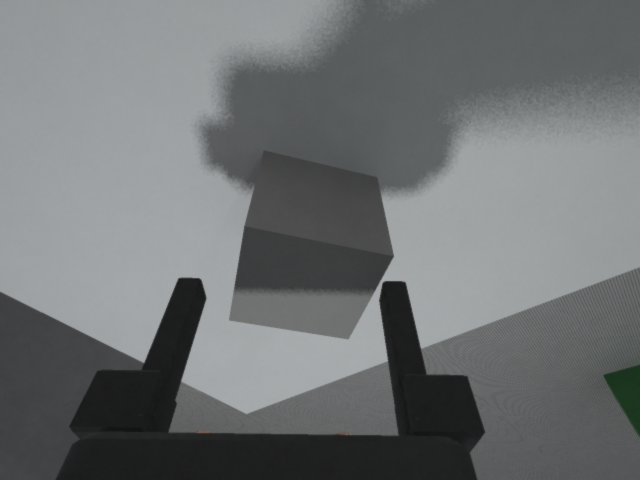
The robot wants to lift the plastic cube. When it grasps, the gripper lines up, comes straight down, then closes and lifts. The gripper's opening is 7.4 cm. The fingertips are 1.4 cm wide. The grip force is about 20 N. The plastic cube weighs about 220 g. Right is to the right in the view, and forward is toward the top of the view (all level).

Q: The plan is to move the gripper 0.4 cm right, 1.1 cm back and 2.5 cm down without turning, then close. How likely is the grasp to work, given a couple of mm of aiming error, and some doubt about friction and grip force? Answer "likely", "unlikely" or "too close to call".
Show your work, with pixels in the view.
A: Open fingertips: (229, 263) and (379, 265)
Their height above the table: 4.5 cm
Way in: clear.
The fingers overlap it by 1.7 cm from their tips.
Width at the pads: 6.6 cm
Once gripped, the pads press on it about 15° from head-on.
Weight: about 220 g
Center of mass: (306, 245), 0.2 cm horizontally from the middle of where it's gripped
The pads can hold that.
Answer: likely
